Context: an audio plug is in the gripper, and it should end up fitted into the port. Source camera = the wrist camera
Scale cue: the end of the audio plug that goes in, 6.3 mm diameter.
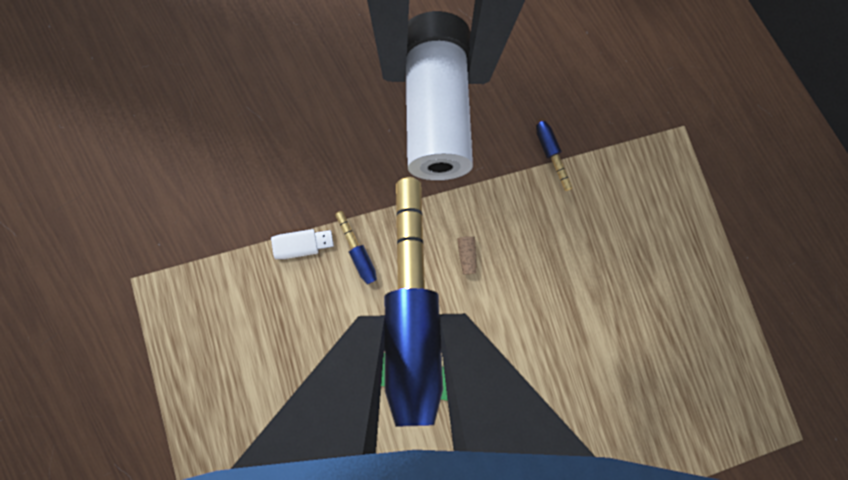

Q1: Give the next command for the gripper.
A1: Tilt the audio plug's tail end 7° to the far side, pivoting on its tip. Shift the audio plug 8.1 mm right and 2.0 mm to the near side. Then push it straight in.

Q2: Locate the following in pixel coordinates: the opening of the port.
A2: (440,167)

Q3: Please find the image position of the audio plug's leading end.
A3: (408,181)

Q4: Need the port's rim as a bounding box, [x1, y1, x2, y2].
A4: [427, 162, 453, 172]

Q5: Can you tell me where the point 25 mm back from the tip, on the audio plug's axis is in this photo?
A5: (411,275)

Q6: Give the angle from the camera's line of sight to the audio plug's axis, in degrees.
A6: 60

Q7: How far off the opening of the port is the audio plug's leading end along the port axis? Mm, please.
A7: 2.7 mm

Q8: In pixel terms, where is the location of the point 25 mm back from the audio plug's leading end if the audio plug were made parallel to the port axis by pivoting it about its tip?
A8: (410,278)

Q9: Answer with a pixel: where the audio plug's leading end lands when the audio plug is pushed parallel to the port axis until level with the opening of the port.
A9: (408,171)

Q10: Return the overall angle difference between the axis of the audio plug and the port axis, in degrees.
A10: 7
